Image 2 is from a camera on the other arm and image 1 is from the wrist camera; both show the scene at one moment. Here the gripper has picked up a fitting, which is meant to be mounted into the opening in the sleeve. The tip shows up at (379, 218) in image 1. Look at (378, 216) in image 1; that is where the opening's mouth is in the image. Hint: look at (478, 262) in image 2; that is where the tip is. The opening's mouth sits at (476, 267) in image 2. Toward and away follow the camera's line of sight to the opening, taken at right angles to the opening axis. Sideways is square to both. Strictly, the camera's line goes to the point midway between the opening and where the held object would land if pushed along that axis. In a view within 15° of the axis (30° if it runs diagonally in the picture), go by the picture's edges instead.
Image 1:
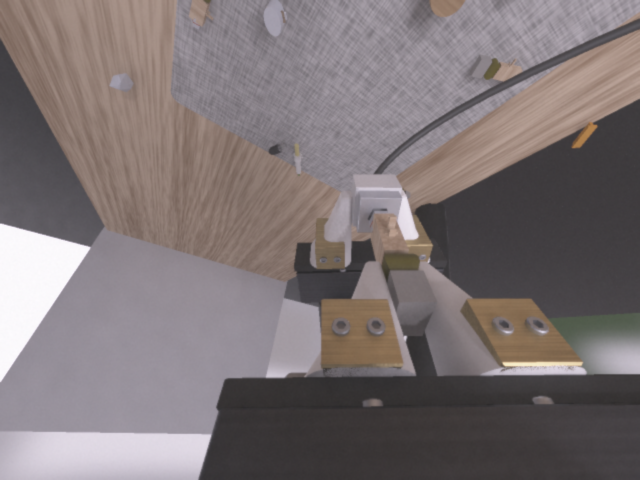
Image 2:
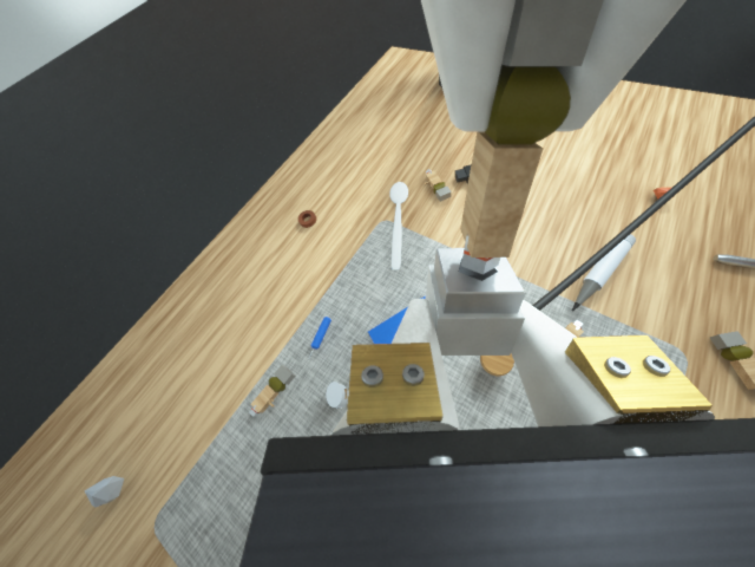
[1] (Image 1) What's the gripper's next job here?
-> It's lined up and straight, so guide it straight in.
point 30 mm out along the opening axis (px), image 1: (391, 257)
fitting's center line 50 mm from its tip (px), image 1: (406, 303)
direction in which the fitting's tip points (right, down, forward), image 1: [-0.01, -0.60, 0.80]
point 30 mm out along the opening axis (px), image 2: (503, 154)
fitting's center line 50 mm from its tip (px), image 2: (536, 16)
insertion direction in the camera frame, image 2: [0.00, 0.78, 0.62]
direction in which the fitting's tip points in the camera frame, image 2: [0.00, 0.78, 0.62]
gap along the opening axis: 1.7 mm
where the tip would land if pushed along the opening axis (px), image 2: (476, 267)
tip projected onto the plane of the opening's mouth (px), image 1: (378, 216)
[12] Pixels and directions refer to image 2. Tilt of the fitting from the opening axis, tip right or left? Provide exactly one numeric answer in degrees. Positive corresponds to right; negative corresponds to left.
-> 0.0
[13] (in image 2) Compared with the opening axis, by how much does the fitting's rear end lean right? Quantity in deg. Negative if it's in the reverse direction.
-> 0.0
